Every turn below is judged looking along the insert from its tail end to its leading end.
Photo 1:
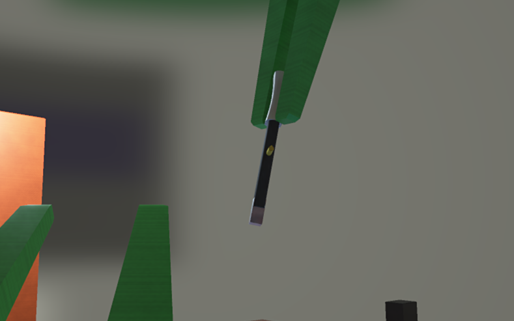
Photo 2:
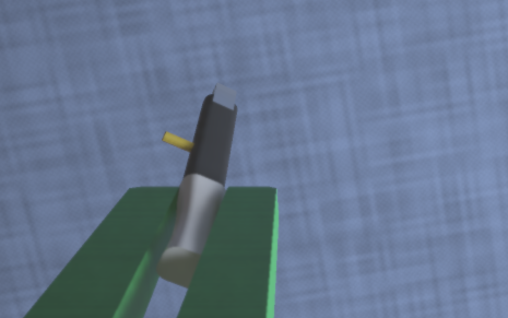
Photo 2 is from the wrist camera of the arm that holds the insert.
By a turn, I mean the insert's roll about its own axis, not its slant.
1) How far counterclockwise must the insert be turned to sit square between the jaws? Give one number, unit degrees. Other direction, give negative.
+30
